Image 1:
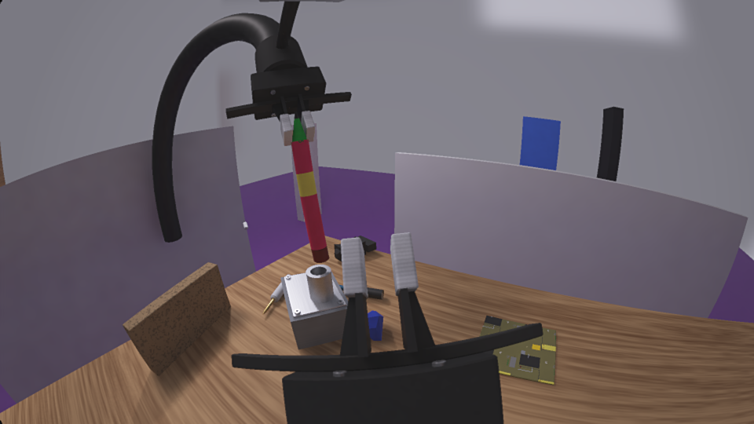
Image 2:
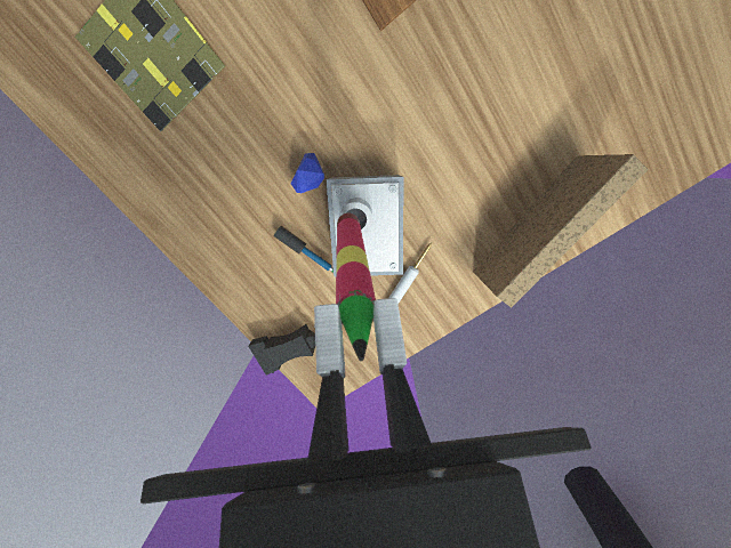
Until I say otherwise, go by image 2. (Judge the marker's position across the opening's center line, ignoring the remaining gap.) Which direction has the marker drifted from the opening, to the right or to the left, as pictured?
It has drifted to the left.
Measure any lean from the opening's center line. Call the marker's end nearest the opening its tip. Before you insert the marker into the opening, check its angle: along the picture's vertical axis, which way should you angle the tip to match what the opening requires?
Down
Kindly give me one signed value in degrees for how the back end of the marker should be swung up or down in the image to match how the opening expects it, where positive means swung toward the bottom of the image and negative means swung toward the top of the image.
-6°
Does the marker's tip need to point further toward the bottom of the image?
Yes
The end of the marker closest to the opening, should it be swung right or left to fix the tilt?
It should be swung right.
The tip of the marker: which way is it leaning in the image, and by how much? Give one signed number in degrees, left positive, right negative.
5°
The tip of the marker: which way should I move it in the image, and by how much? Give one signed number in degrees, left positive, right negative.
-5°
